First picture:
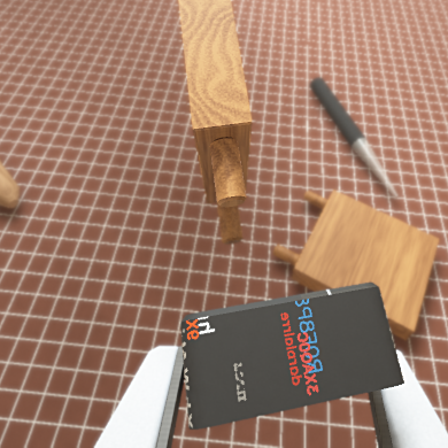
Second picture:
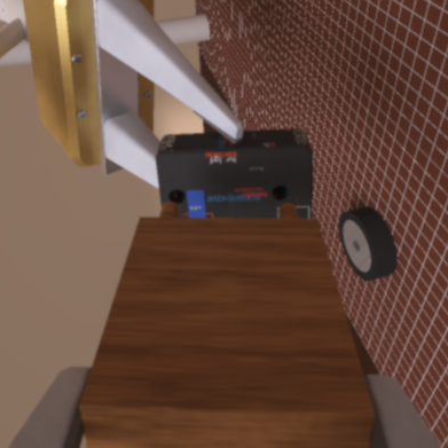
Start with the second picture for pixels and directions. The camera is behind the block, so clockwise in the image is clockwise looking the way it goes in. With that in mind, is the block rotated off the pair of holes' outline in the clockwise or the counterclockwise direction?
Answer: It's rotated off in the clockwise direction.

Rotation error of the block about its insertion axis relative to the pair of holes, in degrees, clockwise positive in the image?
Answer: +3

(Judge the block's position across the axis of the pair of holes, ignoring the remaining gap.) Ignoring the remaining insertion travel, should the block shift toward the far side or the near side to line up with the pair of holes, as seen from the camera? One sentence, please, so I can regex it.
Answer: It should shift toward the far side.
